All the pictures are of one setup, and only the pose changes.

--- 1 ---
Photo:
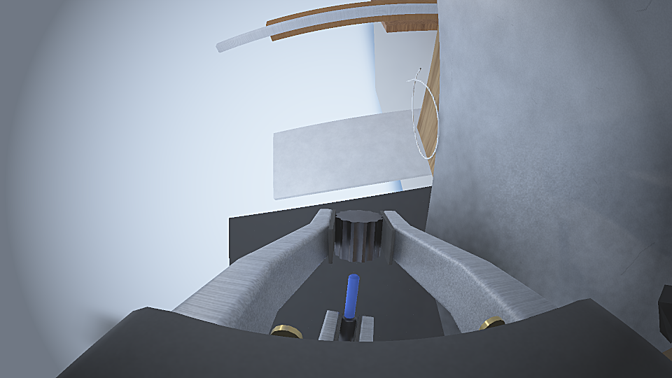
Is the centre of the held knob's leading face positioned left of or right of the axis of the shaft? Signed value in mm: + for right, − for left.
0
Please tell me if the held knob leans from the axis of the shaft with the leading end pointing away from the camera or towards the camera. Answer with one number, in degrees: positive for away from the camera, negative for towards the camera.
7
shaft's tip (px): (354, 275)

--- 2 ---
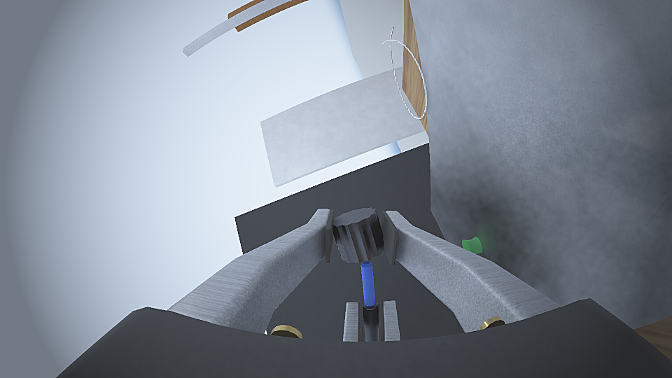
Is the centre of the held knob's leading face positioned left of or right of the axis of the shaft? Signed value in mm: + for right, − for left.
-1
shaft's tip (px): (366, 262)

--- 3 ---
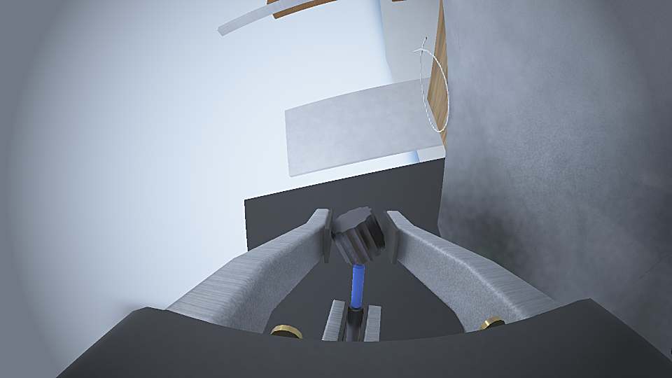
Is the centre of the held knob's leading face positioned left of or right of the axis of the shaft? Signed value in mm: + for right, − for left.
3
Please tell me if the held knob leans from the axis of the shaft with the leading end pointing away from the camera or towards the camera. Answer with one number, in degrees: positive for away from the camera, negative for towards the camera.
9
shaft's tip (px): (359, 264)

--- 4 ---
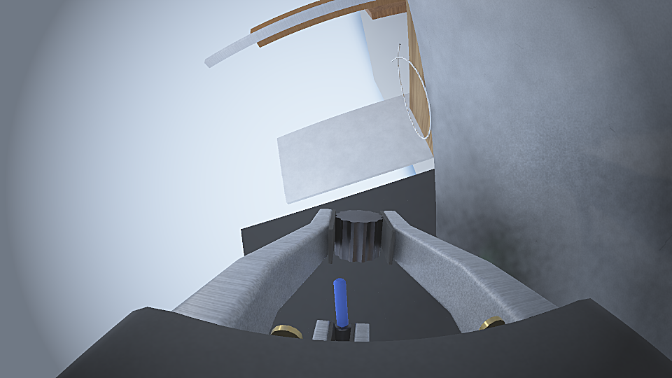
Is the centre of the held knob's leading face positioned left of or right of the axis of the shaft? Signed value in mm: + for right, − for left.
11
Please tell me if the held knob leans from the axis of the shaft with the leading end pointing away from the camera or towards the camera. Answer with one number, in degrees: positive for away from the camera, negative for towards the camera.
6
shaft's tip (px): (339, 279)

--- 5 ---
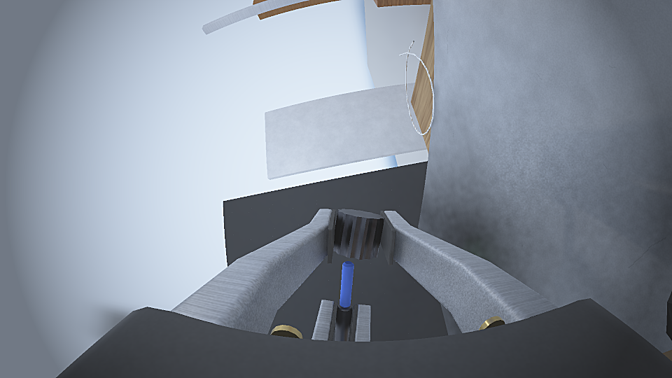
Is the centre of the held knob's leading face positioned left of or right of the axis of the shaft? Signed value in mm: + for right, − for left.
3
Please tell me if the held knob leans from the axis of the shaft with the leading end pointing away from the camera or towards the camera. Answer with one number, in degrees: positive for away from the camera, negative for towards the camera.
-5
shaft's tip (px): (348, 262)

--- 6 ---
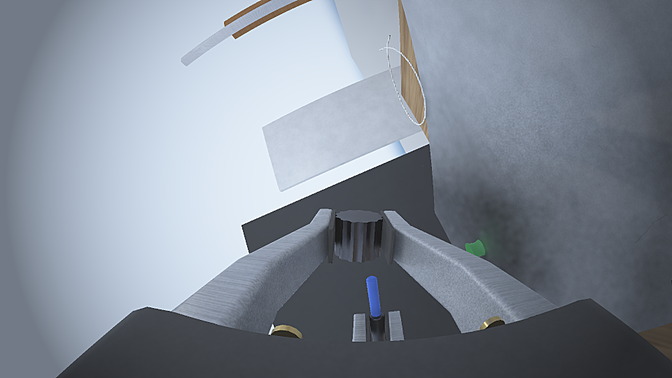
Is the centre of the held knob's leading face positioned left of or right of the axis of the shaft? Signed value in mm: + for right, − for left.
-6
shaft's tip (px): (371, 277)

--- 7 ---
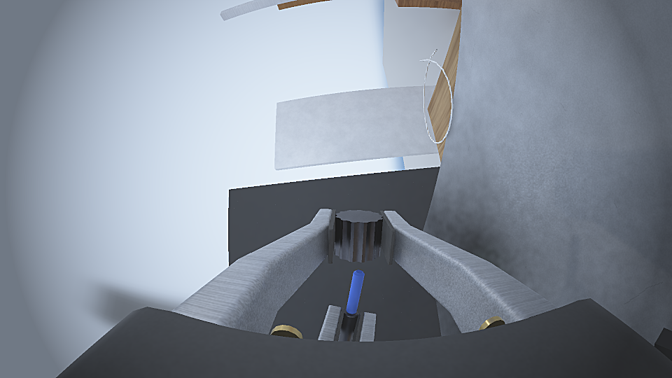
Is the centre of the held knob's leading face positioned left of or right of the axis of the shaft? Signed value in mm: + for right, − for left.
-3
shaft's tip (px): (359, 271)
